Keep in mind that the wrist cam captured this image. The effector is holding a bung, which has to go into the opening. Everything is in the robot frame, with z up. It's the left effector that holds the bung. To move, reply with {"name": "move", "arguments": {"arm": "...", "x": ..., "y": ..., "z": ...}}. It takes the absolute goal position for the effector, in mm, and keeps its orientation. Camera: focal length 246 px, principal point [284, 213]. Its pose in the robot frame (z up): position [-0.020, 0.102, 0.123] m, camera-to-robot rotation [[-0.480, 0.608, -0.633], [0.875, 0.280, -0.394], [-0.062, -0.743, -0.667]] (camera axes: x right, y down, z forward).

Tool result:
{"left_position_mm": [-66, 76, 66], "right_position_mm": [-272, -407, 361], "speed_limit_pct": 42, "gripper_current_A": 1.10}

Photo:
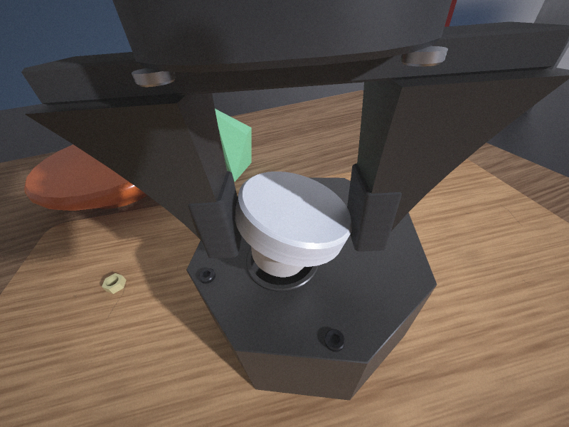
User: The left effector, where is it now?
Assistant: [-66, 76, 66]
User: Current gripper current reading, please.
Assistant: 1.10 A
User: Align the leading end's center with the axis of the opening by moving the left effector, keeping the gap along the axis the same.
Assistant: {"name": "move", "arguments": {"arm": "left", "x": -72, "y": 74, "z": 66}}
